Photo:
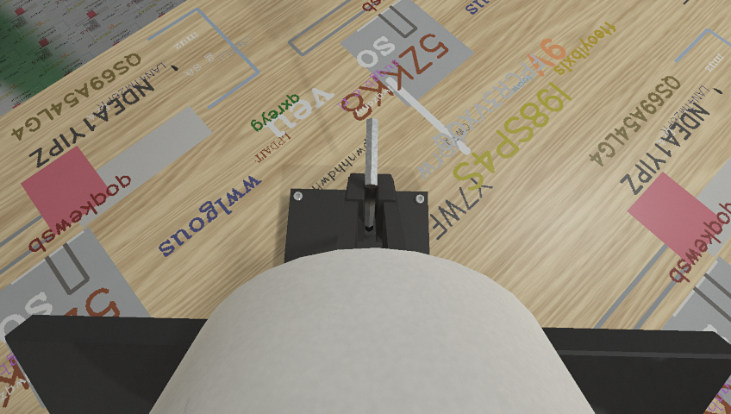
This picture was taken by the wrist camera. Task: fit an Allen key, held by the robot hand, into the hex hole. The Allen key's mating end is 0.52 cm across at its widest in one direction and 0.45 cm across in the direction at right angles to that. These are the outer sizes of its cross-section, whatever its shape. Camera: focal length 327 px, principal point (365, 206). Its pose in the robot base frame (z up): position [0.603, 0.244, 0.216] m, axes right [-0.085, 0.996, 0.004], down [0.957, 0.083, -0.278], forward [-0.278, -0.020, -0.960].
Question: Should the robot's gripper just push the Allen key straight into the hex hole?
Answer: Yes. It's lined up and straight, so slide it straight in.

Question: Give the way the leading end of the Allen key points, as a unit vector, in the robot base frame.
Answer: [0.00, 0.01, -1.00]

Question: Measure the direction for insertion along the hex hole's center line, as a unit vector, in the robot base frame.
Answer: [0.00, 0.00, -1.00]

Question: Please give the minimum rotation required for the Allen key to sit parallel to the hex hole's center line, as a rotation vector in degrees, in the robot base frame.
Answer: [0, 0, 0]
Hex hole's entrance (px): (369, 227)
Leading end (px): (369, 223)
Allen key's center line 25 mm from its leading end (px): (369, 211)
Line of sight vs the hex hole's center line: 13°
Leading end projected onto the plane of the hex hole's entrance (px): (368, 227)
